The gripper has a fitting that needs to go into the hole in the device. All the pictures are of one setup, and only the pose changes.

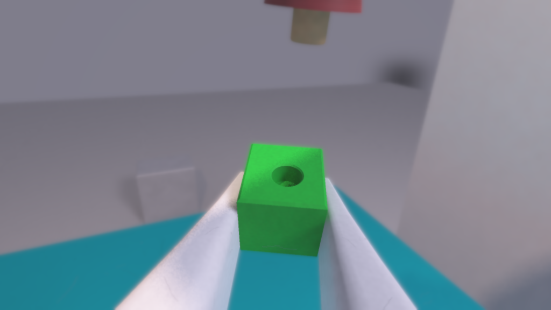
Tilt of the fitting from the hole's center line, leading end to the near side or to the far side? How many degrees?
Near side, 8 degrees
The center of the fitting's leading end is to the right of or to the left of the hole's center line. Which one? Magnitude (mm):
Right, 1.5 mm
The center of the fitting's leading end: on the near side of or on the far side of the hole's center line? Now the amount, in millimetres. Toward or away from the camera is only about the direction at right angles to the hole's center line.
Far side, 3.0 mm
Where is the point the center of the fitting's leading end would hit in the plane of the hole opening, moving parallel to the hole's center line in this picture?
x=295, y=166

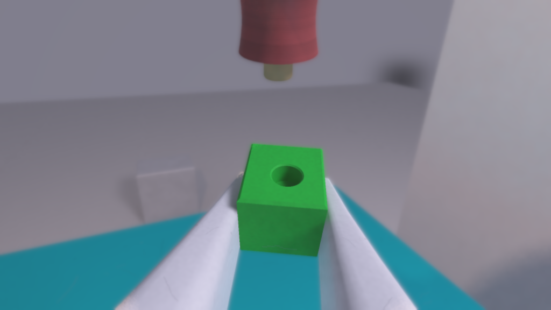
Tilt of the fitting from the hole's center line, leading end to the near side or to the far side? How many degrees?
Near side, 1 degree
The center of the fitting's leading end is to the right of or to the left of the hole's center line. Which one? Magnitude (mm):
Left, 2.9 mm
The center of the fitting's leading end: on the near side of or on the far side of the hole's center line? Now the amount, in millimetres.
Far side, 8.8 mm
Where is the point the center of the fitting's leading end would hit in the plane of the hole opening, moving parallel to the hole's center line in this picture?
x=275, y=148
